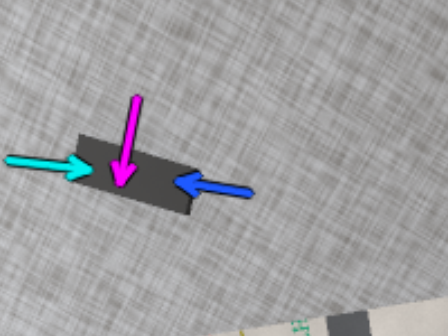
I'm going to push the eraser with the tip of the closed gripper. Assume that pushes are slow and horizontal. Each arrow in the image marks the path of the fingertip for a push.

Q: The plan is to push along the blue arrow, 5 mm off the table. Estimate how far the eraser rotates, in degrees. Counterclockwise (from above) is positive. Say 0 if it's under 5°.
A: 0
